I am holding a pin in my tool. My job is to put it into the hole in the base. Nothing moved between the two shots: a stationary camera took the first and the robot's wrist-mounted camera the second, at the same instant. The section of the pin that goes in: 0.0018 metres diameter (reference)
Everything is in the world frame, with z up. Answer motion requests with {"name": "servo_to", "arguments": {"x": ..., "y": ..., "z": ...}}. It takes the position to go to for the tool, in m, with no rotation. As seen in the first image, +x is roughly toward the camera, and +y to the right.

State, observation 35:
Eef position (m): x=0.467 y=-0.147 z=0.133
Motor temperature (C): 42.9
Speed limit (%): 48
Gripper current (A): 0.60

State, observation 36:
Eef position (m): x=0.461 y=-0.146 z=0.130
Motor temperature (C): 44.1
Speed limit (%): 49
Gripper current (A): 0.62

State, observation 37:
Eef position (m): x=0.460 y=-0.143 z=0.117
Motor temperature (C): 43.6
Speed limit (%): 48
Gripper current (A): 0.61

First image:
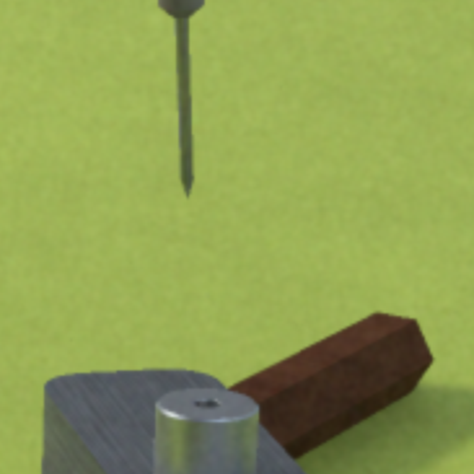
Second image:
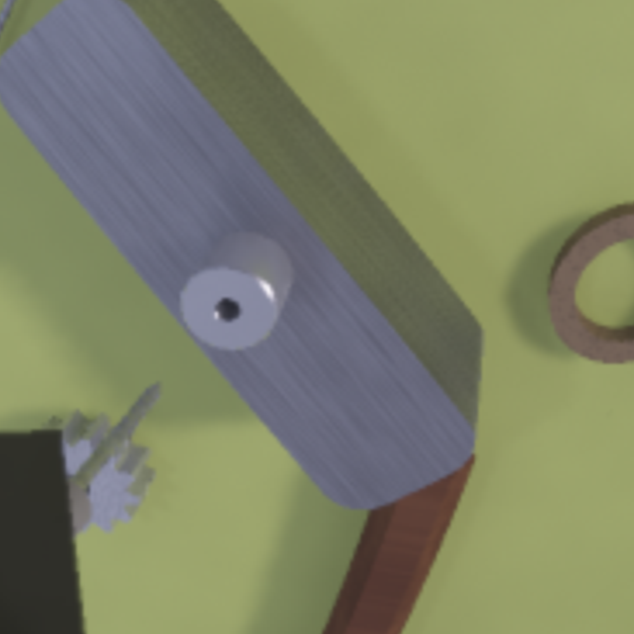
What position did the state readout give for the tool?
x=0.460 y=-0.143 z=0.117
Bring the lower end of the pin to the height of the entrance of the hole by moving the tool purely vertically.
{"name": "servo_to", "arguments": {"x": 0.460, "y": -0.143, "z": 0.085}}
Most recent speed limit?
48%
